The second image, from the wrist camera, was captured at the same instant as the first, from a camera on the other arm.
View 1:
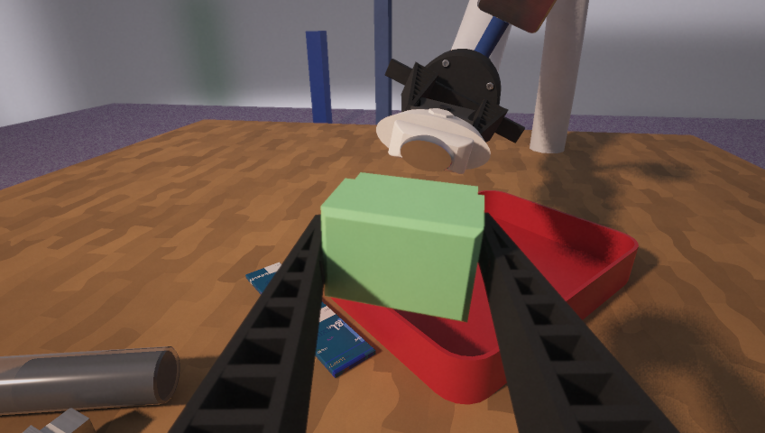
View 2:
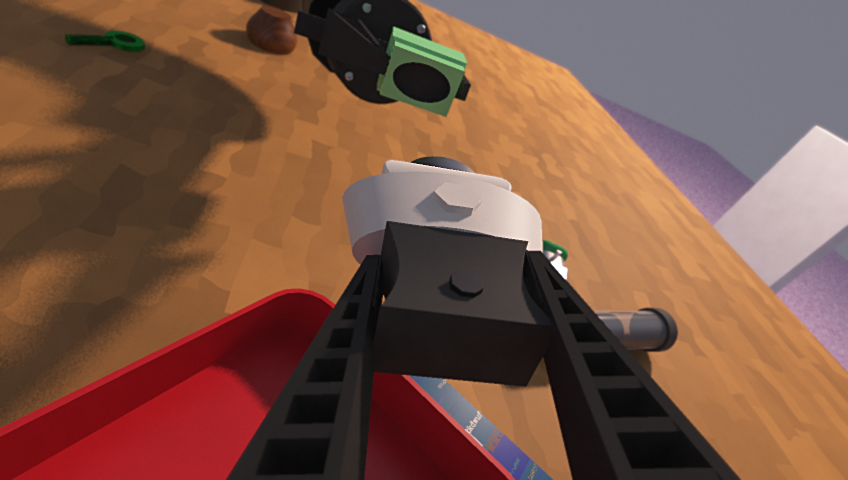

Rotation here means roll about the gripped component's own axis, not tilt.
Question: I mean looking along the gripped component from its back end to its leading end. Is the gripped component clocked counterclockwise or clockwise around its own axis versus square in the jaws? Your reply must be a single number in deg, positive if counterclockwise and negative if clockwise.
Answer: -13

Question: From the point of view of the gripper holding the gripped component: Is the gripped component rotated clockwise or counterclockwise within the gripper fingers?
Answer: Clockwise

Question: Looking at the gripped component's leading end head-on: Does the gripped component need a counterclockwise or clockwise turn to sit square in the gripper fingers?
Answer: Clockwise

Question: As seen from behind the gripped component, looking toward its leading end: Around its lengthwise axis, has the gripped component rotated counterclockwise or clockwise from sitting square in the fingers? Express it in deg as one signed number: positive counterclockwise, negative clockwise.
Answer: -13
